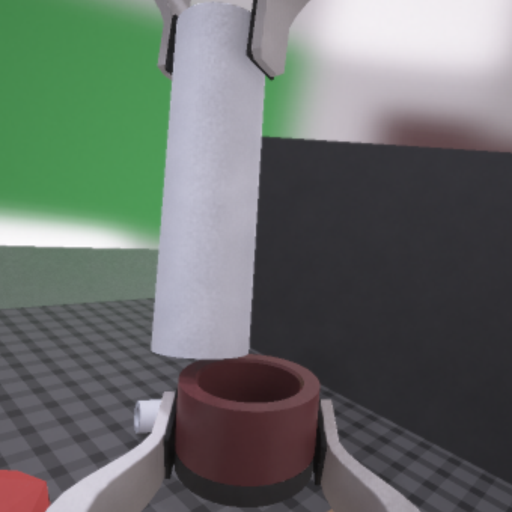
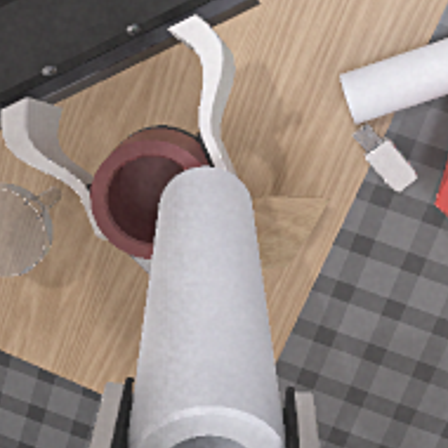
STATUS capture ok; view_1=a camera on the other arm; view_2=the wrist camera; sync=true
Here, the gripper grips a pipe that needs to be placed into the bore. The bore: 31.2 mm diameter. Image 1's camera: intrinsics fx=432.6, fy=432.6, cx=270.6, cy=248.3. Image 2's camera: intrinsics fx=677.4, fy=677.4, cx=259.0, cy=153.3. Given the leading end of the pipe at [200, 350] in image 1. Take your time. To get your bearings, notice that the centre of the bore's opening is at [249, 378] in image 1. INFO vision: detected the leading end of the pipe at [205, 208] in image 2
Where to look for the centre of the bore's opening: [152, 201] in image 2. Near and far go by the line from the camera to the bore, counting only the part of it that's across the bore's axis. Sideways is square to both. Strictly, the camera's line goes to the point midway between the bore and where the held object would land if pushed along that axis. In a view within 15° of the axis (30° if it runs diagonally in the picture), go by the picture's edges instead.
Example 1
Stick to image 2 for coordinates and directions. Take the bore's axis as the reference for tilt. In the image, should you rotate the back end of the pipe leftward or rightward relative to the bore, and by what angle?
Leftward, 8°

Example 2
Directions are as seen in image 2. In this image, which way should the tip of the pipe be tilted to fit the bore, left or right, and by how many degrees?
Right, 8 degrees

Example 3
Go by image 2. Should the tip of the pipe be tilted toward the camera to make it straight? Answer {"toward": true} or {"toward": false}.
{"toward": false}

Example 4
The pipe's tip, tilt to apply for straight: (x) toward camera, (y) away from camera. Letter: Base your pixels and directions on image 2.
y
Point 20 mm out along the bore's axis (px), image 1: [254, 313]
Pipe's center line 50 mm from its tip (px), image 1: [211, 197]
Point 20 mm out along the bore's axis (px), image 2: [142, 220]
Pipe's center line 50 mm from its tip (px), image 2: [206, 294]
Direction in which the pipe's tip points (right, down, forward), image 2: [-0.07, -0.38, 0.92]
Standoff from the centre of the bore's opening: 4.6 mm
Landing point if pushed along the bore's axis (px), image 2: [207, 204]
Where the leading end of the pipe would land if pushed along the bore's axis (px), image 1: [199, 364]

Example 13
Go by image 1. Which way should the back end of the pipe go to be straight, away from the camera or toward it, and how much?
Toward the camera, 10 degrees.
